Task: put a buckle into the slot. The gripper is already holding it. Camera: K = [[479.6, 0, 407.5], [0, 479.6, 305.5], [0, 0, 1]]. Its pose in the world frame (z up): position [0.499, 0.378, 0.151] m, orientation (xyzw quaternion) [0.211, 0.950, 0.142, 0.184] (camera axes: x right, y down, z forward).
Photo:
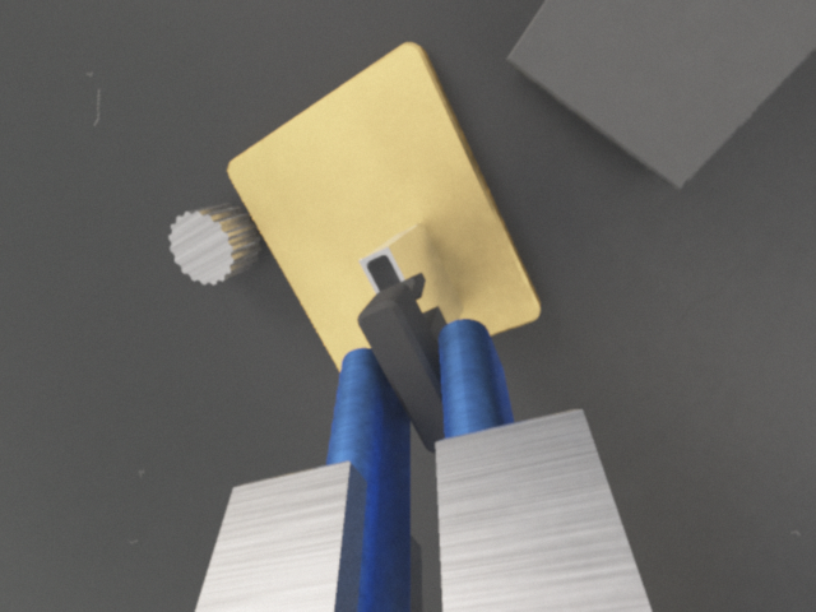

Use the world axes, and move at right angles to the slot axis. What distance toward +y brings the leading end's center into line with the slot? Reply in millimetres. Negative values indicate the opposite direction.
-5.9

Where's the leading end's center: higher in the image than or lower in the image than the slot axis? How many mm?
1.7 mm lower

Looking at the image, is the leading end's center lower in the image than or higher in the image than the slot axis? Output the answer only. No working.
lower

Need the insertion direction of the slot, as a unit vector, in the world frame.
[0.00, 0.00, -1.00]

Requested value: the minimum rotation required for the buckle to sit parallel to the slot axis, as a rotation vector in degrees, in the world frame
[0, 9, 0]

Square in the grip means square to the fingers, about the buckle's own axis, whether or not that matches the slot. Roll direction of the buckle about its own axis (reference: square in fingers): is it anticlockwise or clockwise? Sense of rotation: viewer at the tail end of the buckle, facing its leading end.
anticlockwise

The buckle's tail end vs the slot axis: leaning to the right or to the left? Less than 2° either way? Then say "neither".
right

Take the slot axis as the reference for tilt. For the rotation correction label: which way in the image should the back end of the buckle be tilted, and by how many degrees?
Left, 8°

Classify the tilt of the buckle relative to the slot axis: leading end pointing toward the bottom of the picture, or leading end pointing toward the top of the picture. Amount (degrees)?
5° down

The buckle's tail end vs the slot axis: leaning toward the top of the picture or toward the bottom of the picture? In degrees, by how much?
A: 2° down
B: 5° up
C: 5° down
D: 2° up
B

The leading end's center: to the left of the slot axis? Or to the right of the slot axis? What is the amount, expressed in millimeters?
9.4 mm right

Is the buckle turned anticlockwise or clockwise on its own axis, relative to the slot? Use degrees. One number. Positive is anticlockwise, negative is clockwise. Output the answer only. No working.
0
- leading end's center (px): (433, 318)
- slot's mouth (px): (400, 306)
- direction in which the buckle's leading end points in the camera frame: [0.16, -0.28, 0.95]
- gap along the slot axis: 1.4 mm
